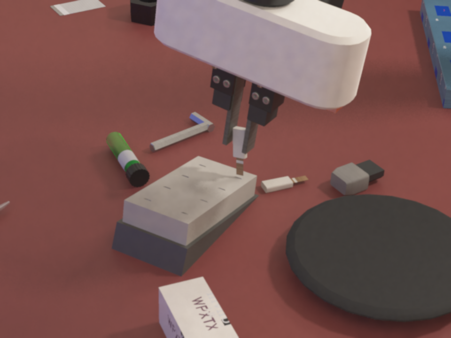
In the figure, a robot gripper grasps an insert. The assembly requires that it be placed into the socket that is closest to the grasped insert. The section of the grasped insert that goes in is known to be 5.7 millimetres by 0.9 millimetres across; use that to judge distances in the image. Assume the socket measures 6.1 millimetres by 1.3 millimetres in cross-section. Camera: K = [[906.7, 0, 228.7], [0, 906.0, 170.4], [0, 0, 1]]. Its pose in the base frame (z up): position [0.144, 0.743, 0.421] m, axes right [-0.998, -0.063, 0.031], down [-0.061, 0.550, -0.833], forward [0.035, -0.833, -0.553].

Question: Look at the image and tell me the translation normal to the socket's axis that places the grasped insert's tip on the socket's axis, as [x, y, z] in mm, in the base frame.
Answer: [1.1, 0.2, 0.1]
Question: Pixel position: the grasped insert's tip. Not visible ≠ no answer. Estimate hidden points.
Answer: (240, 174)
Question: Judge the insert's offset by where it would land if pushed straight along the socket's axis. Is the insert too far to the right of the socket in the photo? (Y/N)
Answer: Y
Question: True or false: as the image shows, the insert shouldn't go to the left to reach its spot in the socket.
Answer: False
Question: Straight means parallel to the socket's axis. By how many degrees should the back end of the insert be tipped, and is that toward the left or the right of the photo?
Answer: 7.0°, toward the right.
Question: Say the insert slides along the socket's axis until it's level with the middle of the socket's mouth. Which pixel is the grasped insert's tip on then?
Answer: (239, 177)
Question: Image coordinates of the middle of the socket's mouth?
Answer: (238, 177)
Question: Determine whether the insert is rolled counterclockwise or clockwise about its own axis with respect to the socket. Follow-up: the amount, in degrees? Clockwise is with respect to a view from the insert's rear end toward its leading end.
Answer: Hard to tell from this view: somewhere between 50.0 degrees clockwise and 7.0 degrees counterclockwise. I'd look again from closer, or from another side.
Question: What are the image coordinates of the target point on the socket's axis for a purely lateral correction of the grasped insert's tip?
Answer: (238, 174)
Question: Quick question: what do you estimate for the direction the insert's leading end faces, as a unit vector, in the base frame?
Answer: [-0.05, 0.20, -0.98]
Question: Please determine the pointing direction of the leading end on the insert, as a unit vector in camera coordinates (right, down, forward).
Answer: [0.00, 0.93, 0.37]
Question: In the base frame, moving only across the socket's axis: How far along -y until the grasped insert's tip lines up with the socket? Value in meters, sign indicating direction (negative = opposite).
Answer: 0.000
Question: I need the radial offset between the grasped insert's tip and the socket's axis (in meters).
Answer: 0.001 m
